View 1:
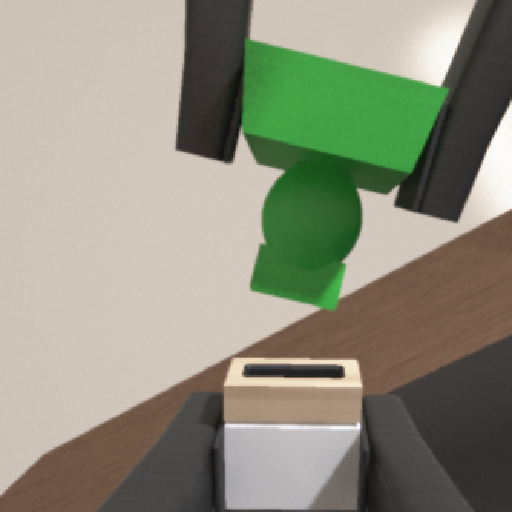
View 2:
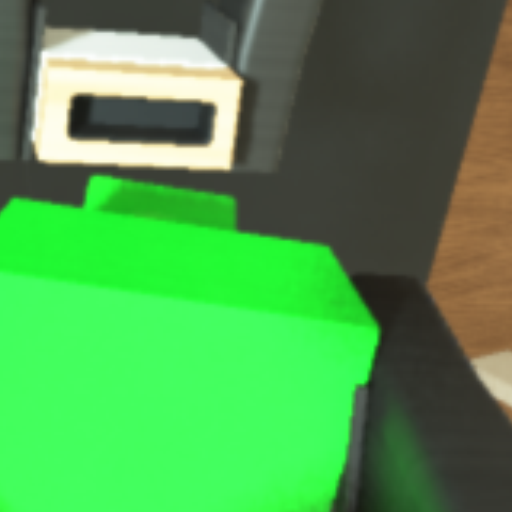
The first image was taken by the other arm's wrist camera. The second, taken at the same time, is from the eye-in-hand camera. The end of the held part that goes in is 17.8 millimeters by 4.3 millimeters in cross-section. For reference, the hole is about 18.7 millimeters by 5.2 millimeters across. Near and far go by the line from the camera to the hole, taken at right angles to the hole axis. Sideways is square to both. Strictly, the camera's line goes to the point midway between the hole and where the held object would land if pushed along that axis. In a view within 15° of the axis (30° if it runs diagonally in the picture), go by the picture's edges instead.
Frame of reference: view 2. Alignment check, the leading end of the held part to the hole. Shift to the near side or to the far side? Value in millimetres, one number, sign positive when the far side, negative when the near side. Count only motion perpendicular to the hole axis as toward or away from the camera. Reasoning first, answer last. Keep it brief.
View 2: tip at (160, 200), hole at (142, 120)
View 1: tip at (292, 300), hole at (294, 370)
Let g be the gap along the axis, d the offset away from view 2's camera, and s the offset to the right in view 2
s ≈ -3.3 mm
In view 2 it looks 9.4 mm out along the axis: 0.33 g + 0.94 d + 0.03 s = 9.4
In view 1 it looks 14.0 mm out along the axis: 0.91 g + 0.34 d - 0.24 s = 14.0
Solving: g = 12.4 mm, d = 5.8 mm
Answer: -5.8
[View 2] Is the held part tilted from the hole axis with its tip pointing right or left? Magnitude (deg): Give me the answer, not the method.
18 degrees right
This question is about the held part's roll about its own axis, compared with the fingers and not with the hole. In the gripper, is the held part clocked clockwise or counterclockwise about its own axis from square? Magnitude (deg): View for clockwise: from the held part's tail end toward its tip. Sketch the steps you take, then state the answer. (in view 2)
Across its tip, its midline runs from (92, 190) to (228, 211)
Square in the fingers, that would run from (91, 197) to (229, 204)
So it's rolled about 7° clockwise
Answer: 7 degrees clockwise
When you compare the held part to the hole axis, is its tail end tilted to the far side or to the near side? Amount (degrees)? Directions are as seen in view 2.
4 degrees to the far side
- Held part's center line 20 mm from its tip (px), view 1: (315, 203)
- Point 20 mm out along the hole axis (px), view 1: (295, 272)
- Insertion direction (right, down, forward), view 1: [-0.02, 0.97, 0.24]
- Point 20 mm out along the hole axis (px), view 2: (174, 169)
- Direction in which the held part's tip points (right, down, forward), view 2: [0.01, -0.37, 0.93]
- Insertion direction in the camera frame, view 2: [-0.23, -0.16, 0.96]
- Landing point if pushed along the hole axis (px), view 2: (142, 168)
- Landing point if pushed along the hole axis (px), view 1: (291, 357)
